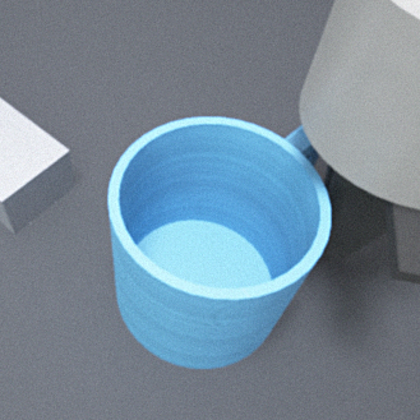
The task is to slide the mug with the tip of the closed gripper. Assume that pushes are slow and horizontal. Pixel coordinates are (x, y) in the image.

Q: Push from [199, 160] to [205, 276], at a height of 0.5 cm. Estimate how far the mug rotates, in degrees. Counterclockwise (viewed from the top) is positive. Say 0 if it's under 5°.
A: 0
